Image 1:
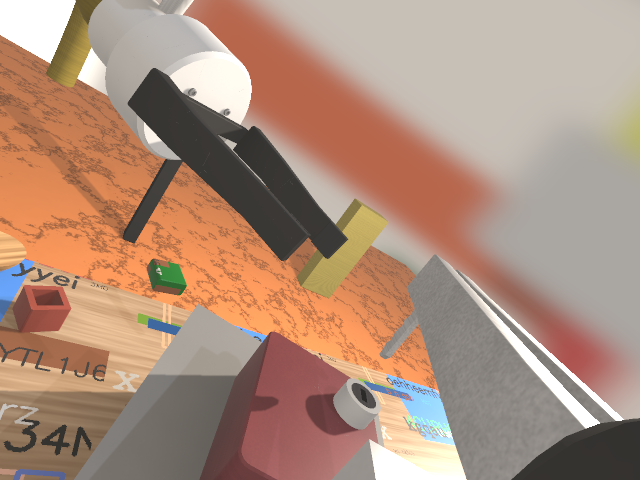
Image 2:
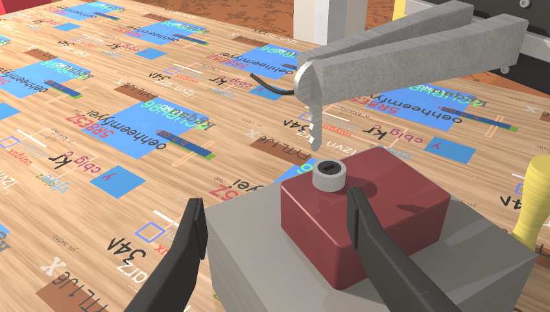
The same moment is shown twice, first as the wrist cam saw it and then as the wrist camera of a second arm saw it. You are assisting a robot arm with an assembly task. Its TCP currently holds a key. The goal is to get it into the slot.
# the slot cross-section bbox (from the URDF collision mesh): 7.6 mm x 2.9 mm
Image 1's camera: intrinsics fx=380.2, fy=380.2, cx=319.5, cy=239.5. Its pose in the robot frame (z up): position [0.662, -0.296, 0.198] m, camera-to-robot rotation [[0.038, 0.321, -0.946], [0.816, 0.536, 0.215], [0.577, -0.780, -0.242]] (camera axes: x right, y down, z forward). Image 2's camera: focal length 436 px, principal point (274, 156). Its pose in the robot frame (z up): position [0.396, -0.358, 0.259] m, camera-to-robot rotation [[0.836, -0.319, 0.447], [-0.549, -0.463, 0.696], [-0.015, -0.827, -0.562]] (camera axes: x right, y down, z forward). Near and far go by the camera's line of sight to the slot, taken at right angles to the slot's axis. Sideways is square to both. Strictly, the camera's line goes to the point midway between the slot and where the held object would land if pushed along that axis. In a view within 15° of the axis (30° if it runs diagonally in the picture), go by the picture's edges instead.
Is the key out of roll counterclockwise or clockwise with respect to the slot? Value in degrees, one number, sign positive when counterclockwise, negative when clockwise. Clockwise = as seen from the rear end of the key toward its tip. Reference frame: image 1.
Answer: 1

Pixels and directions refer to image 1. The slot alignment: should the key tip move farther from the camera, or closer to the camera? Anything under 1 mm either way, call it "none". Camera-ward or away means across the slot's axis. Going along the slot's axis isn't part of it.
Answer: Closer

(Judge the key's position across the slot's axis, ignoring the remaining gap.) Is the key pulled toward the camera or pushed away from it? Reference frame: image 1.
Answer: pushed

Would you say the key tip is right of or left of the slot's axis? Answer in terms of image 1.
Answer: Left

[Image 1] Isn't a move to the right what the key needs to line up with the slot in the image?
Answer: Yes

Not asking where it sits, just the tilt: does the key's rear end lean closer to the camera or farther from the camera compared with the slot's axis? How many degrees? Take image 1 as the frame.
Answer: Farther, 2 degrees

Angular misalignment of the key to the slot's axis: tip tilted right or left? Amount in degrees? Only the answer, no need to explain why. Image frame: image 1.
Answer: Right, 1 degree
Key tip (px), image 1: (382, 356)
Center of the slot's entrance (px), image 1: (363, 395)
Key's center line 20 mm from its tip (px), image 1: (409, 323)
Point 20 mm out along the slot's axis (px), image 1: (392, 363)
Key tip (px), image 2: (314, 150)
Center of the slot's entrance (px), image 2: (329, 167)
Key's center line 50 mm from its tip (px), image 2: (314, 60)
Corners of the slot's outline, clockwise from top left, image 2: (322, 168), (333, 164), (336, 166), (325, 171)
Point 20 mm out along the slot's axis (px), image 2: (331, 137)
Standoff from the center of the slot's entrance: 15 mm
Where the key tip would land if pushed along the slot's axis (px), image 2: (313, 173)
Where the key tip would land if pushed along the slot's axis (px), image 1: (361, 379)

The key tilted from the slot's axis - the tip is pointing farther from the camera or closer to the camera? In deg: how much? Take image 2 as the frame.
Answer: Farther, 1 degree
